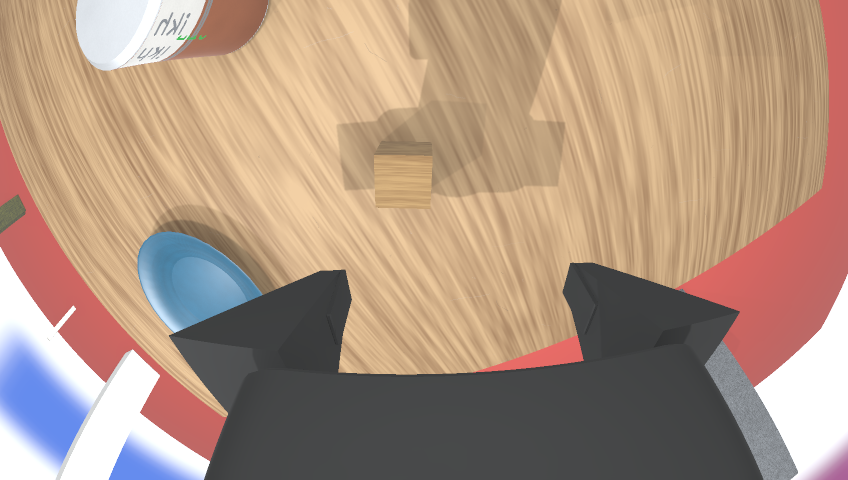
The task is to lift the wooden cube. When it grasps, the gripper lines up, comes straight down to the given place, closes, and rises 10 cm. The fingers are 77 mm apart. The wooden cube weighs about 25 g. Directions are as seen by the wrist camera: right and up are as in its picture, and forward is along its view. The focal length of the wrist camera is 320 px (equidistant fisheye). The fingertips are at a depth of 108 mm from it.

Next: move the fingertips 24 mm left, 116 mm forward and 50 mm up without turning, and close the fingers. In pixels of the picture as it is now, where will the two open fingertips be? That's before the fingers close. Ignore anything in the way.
(354, 191) and (461, 187)

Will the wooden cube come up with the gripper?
Yes
